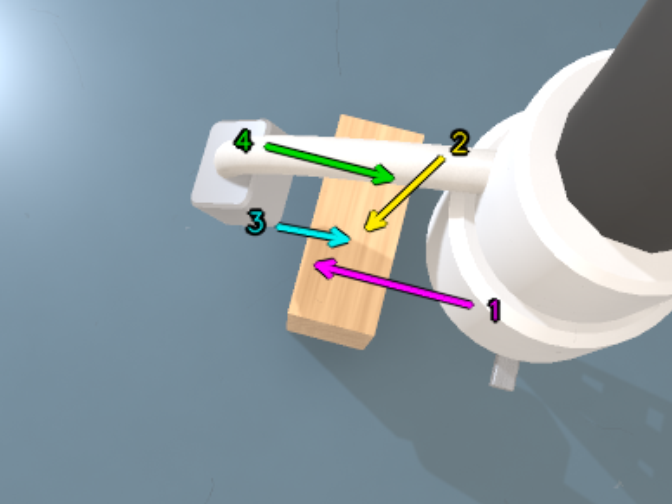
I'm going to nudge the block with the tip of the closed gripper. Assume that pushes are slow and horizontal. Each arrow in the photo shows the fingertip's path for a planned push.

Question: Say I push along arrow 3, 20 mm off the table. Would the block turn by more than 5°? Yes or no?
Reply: No
